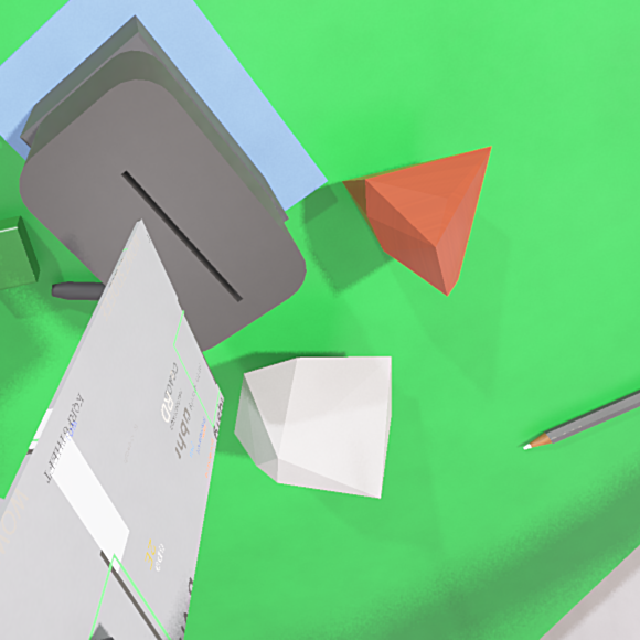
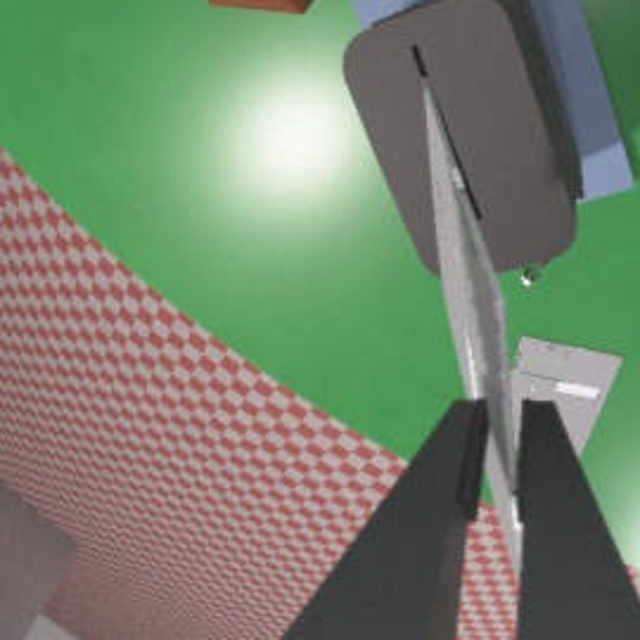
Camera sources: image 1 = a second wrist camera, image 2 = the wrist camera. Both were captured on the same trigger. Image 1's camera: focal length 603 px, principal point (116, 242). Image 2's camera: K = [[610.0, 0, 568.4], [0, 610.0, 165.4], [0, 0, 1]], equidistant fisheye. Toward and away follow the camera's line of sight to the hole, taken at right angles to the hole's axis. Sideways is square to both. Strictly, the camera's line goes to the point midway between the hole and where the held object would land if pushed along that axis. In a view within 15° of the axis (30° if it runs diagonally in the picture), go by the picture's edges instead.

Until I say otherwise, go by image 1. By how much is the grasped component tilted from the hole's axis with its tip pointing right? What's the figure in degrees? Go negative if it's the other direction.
16

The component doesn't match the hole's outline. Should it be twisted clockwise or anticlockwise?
anticlockwise

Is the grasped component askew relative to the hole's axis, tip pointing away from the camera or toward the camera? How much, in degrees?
2 degrees toward

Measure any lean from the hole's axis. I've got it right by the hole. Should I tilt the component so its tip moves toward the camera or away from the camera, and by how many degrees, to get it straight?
Tip away from the camera, 2°

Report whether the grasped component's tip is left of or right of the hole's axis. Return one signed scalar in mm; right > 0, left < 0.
-4

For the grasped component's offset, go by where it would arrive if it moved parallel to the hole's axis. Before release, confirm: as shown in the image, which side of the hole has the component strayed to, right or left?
Left
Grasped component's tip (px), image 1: (184, 315)
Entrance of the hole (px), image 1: (185, 240)
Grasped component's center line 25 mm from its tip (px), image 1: (162, 394)
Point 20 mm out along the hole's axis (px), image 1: (193, 275)
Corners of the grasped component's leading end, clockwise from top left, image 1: (140, 224), (144, 224), (222, 394), (218, 394)
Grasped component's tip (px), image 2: (434, 192)
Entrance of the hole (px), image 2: (446, 136)
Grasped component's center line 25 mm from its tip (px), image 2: (446, 243)
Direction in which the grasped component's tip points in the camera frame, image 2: [-0.29, -0.36, 0.89]
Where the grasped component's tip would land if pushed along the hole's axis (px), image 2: (460, 140)
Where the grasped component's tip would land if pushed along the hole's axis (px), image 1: (171, 240)

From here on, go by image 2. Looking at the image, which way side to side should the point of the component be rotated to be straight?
Right
